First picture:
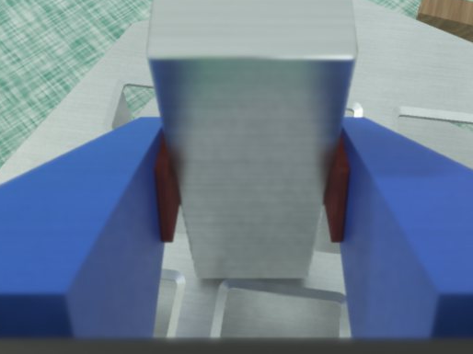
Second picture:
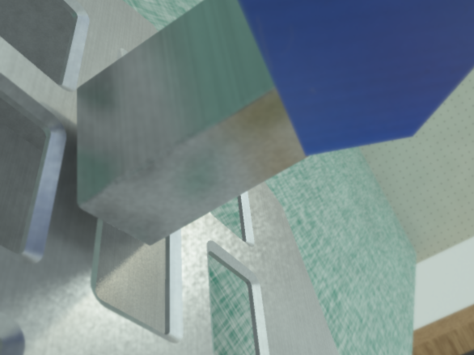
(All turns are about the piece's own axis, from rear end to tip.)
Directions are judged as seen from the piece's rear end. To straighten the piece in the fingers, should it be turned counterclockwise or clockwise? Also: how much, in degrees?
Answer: 0 deg
